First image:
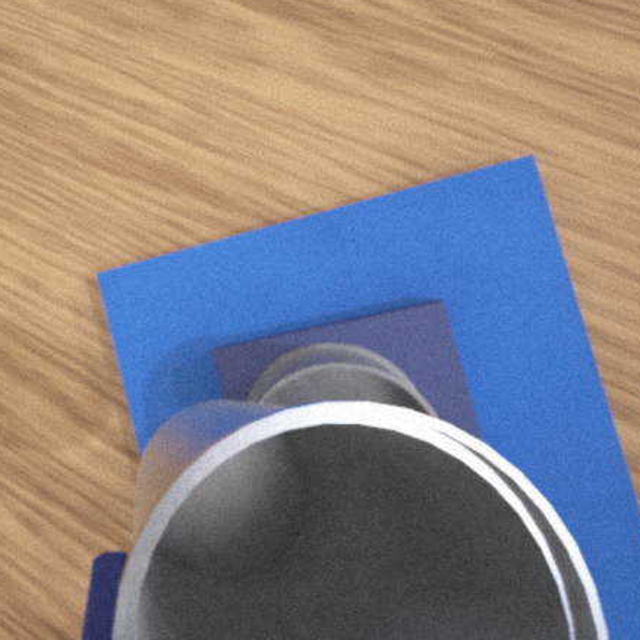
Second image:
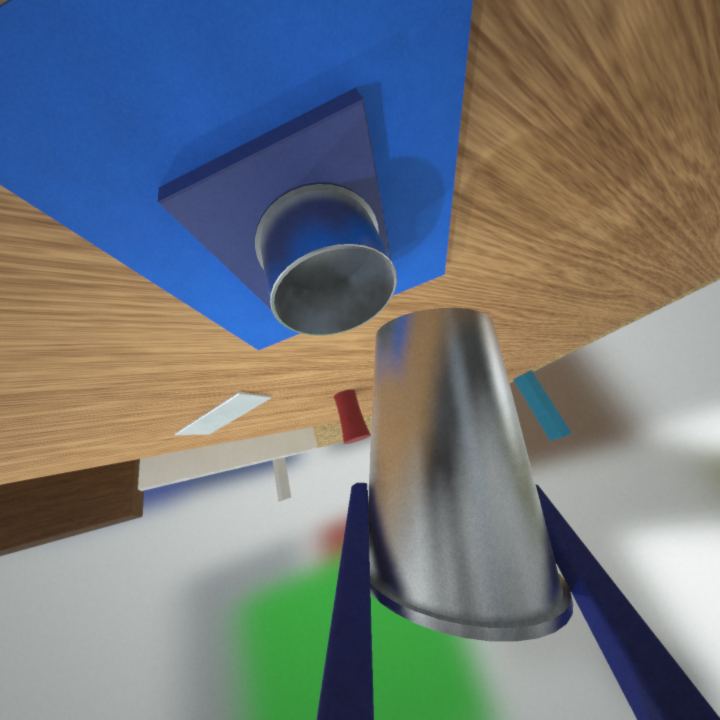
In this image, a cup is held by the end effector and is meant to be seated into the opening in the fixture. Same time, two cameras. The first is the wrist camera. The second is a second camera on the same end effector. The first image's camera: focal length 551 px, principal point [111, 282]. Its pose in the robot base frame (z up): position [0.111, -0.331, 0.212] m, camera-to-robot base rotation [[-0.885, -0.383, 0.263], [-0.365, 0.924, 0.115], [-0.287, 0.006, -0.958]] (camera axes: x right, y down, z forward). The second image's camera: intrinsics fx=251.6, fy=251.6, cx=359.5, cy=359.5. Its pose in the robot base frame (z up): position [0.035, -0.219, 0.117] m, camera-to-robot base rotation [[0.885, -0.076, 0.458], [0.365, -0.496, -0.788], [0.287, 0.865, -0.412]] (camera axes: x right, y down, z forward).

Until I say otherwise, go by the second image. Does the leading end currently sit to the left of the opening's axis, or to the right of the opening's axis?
Right
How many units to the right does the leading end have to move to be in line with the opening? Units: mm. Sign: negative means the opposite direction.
-29
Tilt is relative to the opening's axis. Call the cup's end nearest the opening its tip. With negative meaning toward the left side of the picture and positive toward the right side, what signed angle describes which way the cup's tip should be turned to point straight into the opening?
-18°
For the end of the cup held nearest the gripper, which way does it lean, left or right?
left
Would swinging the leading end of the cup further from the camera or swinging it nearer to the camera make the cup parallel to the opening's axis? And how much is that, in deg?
3° further
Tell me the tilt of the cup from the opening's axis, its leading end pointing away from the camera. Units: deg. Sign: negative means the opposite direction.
-3
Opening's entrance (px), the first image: [344, 459]
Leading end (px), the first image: [224, 489]
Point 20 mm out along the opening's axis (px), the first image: [353, 485]
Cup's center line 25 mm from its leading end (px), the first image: [249, 520]
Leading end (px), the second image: [431, 335]
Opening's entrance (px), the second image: [337, 299]
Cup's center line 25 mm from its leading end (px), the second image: [437, 402]
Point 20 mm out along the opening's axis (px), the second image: [350, 339]
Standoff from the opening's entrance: 28 mm
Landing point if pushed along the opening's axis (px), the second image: [404, 281]
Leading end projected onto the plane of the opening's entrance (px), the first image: [232, 454]
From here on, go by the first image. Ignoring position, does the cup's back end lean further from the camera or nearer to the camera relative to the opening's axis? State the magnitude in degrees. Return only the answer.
7° nearer
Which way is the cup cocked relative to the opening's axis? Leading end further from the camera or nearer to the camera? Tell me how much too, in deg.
7° further
